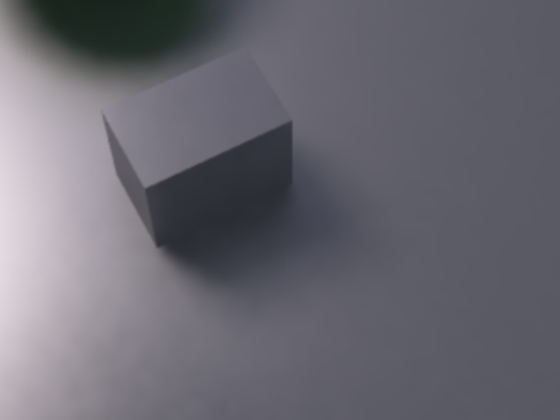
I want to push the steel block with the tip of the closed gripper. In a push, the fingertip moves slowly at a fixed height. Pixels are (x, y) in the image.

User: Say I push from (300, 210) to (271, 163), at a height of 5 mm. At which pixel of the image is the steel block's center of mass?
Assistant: (200, 148)

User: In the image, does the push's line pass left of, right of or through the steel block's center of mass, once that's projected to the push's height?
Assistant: Right of it

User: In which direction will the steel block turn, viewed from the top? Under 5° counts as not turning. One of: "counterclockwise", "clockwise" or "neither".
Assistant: counterclockwise
